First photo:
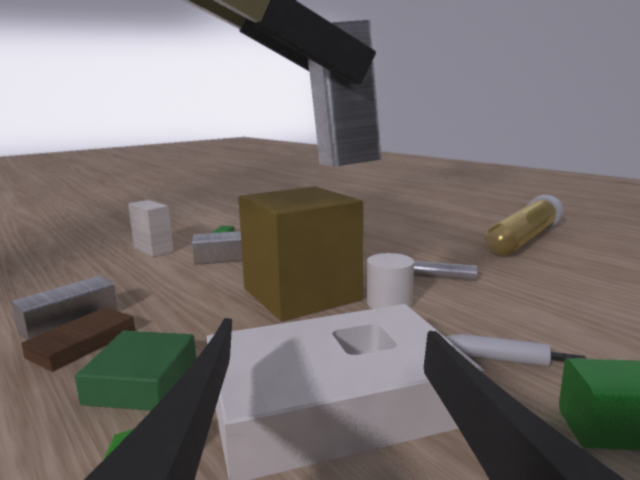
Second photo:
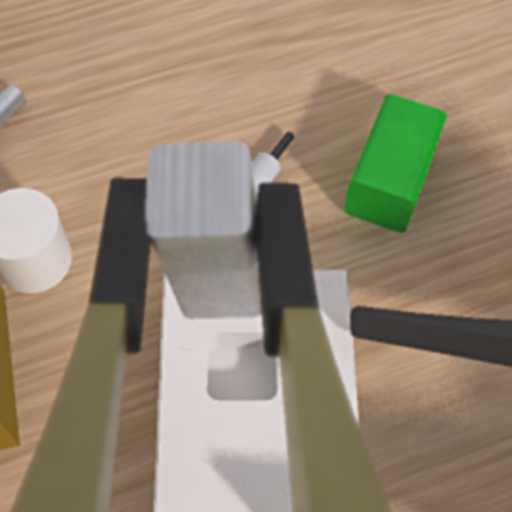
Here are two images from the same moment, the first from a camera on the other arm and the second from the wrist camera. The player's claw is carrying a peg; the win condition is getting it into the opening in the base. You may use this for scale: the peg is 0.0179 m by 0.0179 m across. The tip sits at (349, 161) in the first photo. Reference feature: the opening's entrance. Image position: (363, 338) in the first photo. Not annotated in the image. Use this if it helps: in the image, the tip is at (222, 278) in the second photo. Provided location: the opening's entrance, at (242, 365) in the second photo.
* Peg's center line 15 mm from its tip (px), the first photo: (345, 118)
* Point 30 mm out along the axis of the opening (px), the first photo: (364, 265)
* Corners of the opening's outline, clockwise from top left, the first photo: (329, 331), (377, 323), (400, 347), (348, 356)
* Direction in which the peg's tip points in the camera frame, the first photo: [0.12, 0.97, 0.23]
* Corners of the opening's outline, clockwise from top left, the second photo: (207, 332), (277, 332), (278, 400), (206, 400)
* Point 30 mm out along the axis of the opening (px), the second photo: (242, 326)
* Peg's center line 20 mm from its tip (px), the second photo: (213, 243)
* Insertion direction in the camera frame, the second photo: [0.01, 0.47, 0.88]
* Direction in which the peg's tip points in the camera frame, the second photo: [0.08, 0.41, 0.91]
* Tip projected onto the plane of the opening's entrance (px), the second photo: (226, 379)
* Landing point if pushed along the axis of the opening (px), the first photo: (349, 335)

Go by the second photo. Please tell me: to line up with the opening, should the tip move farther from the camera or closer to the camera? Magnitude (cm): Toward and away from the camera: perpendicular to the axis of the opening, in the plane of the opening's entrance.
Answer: 0.39 cm farther

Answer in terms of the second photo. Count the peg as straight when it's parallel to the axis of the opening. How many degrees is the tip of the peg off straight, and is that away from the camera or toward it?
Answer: 4°, away from the camera

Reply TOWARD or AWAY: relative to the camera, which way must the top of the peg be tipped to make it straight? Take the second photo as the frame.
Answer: AWAY

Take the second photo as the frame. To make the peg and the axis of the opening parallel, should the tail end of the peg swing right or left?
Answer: Right

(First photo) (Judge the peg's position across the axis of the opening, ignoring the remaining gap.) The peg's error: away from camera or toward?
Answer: Away from the camera.
